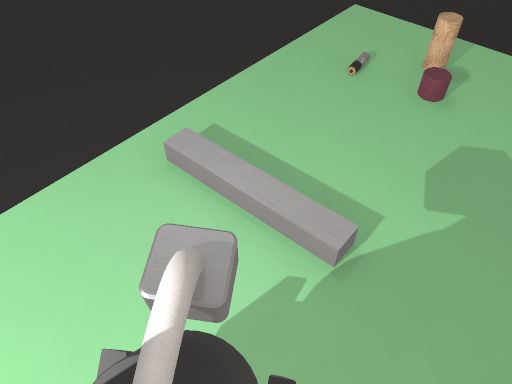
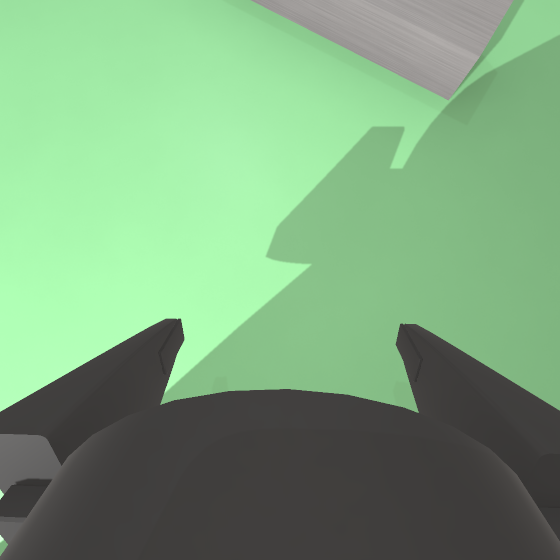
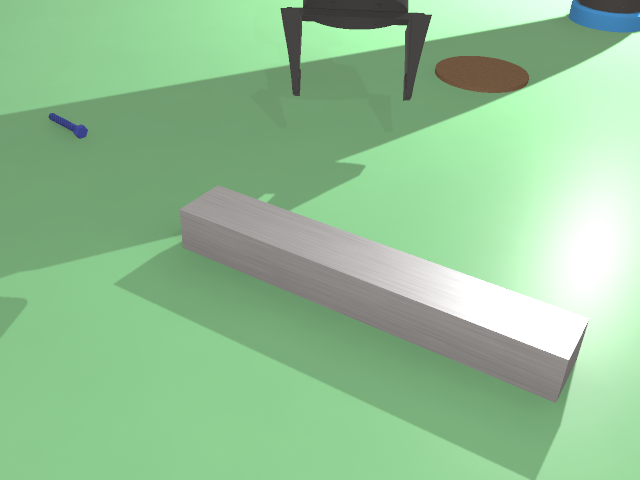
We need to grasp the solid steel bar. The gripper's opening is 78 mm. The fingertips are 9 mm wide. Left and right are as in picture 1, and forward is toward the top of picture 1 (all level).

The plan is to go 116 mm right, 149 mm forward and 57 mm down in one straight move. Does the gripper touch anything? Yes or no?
Yes
